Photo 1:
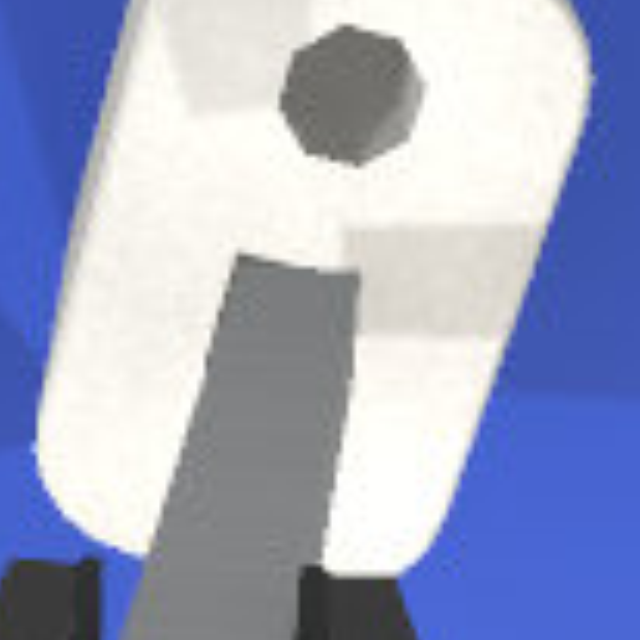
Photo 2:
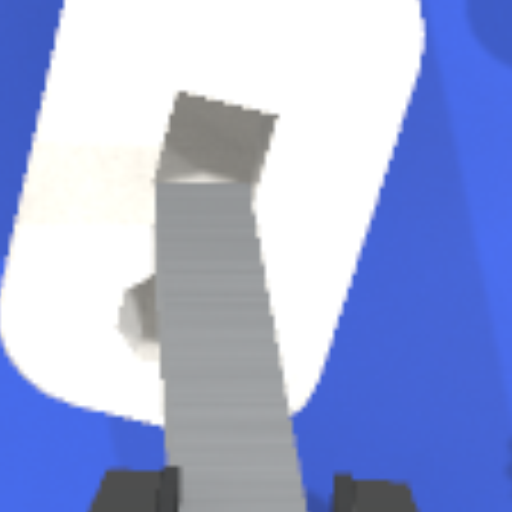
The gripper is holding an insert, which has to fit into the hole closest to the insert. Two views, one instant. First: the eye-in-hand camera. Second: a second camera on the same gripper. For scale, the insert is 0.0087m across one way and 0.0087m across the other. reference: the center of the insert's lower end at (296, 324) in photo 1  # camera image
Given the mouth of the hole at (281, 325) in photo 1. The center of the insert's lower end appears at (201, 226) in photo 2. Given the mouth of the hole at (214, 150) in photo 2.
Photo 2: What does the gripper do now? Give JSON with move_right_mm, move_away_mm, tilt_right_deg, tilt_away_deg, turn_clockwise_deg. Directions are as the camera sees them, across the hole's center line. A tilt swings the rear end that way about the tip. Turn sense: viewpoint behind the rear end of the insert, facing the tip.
{"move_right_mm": 0.3, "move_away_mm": -3.9, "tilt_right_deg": -6, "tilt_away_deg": -1, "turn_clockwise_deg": 13}

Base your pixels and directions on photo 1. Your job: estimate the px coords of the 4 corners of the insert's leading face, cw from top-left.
(239, 263), (360, 271), (352, 383), (234, 375)

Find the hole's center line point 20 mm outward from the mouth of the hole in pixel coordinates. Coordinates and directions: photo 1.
(286, 433)

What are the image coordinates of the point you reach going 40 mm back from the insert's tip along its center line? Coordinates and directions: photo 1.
(240, 558)

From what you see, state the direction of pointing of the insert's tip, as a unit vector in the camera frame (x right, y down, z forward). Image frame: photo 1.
[0.17, -0.42, 0.89]

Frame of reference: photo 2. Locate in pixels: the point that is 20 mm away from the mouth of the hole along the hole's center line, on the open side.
(203, 234)

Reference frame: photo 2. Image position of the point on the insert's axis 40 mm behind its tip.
(227, 453)

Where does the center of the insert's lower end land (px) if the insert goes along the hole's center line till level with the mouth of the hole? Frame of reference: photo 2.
(206, 188)

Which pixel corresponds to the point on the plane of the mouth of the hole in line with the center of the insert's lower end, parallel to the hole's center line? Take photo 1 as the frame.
(294, 278)
